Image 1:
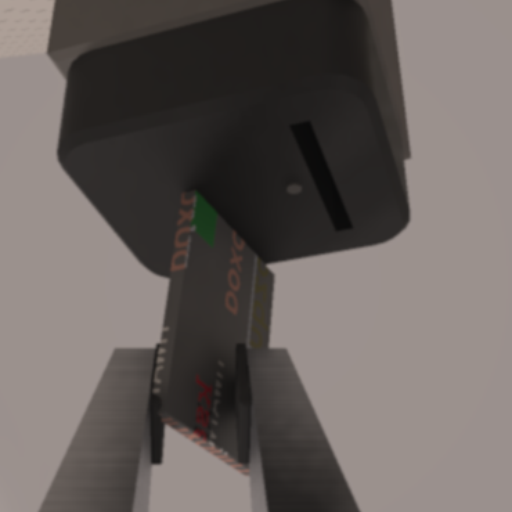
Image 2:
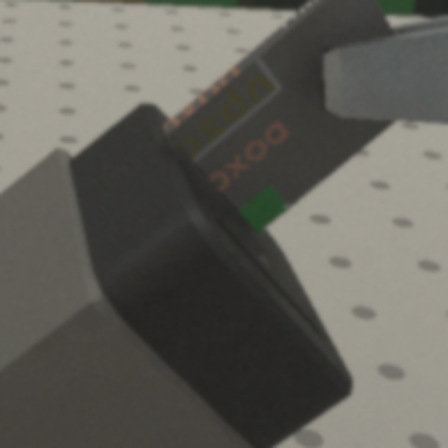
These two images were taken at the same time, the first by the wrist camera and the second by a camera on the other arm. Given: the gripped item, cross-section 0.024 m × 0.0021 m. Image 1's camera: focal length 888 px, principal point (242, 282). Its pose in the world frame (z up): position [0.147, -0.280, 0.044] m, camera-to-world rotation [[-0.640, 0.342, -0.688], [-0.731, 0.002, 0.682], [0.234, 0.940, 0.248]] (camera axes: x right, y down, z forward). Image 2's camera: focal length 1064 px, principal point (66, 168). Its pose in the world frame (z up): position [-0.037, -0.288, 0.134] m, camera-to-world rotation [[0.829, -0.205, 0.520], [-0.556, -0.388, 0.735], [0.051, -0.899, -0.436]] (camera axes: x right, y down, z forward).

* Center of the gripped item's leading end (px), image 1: (231, 235)
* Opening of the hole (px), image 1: (324, 180)
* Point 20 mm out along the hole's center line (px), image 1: (331, 312)
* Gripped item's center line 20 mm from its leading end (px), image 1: (217, 361)
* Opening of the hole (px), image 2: (270, 279)
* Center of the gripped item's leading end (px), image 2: (211, 182)
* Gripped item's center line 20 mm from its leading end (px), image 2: (324, 89)
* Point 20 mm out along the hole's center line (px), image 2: (399, 185)
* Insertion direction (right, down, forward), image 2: [-0.76, 0.61, 0.22]
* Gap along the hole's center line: 0 mm
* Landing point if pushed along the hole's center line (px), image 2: (209, 184)
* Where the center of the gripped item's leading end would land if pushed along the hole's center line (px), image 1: (231, 233)
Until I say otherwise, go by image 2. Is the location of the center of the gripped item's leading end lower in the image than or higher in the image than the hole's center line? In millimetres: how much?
15 mm higher
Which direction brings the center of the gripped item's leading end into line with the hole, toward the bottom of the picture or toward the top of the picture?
Down
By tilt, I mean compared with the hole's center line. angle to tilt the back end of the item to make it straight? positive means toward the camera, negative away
+5°
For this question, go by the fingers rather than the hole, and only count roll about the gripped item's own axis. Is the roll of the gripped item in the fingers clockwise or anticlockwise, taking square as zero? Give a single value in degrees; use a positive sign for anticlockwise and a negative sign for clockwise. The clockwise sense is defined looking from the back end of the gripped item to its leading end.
31
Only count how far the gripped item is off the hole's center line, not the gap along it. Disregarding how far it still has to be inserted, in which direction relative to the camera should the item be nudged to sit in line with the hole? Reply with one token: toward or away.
toward
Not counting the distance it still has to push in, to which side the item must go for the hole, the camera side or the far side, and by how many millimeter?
To the camera side, 9 mm.
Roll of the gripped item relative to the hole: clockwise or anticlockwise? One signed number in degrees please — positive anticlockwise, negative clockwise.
10
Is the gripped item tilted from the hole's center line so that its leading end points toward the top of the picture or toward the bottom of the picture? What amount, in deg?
3° down
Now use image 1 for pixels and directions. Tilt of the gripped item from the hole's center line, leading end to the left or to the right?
Right
